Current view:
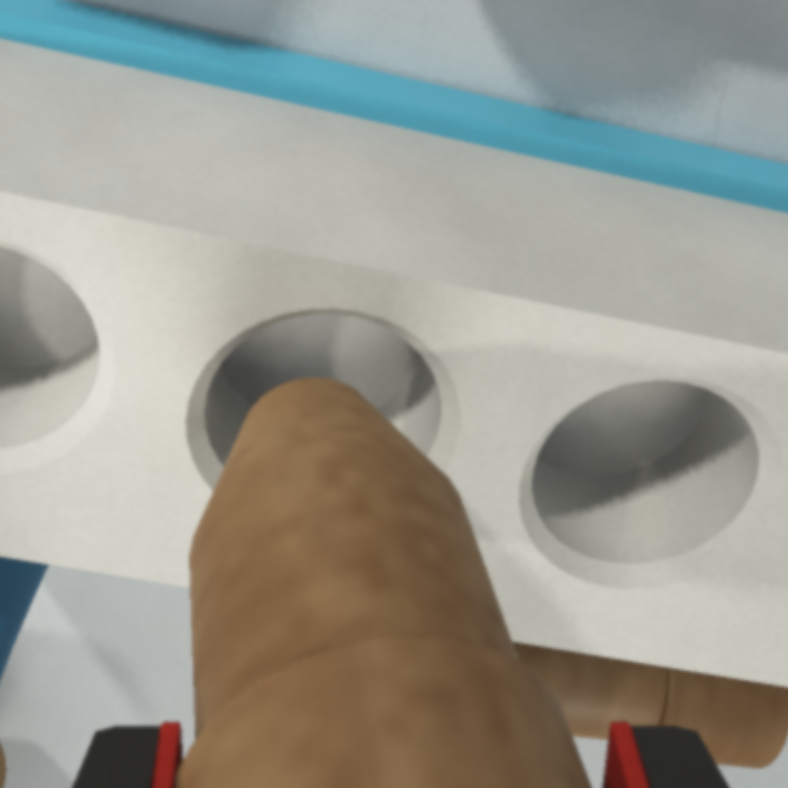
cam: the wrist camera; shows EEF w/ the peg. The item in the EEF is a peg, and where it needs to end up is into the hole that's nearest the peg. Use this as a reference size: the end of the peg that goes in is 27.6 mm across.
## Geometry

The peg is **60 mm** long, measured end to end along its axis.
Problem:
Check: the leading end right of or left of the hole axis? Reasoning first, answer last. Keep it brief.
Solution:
Leading end at [308, 432], hole at [323, 426]
Gap along the axis ≈ 2.6 mm
Pushed straight in, it lands at [307, 416]
Its miss has a component of 15.4 px left
Scale that way ≈ 8.69 px/mm
Offset = 15.4 / 8.69 = 1.8 mm
So: left
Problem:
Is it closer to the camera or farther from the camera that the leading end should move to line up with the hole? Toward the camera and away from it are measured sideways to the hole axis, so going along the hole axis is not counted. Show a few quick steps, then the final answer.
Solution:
Leading end at [308, 432], hole at [323, 426]
Gap along the axis ≈ 2.6 mm
Pushed straight in, it lands at [307, 416]
Its miss has a component of 10.7 px closer to the camera
Scale that way ≈ 7.13 px/mm
Offset = 10.7 / 7.13 = 1.5 mm
So: farther
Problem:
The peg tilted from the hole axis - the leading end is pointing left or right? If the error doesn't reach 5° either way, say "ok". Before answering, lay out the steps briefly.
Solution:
Leading end at [308, 432]
30 mm back along its center line: [355, 677]
If it were straight, that would be at [314, 672]
The difference has a component of 40.7 px right
At about 11.73 px/mm, that's 40.7 / 11.73 = 3.5 mm
Its tail end leans asin(3.5 / 30) = 7° that way, so its leading end points left
So: left
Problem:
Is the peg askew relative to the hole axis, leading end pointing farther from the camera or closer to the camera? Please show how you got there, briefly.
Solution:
If it were straight, the peg would be seen about 40° from end-on
It's seen about 42° from end-on
Its tail end leans 42 - 40 = 2° farther from the camera, so its leading end points closer to the camera
So: closer
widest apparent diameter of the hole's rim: 240 px
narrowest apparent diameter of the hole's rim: 196 px
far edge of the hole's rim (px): [326, 521]
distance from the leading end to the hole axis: 2.3 mm
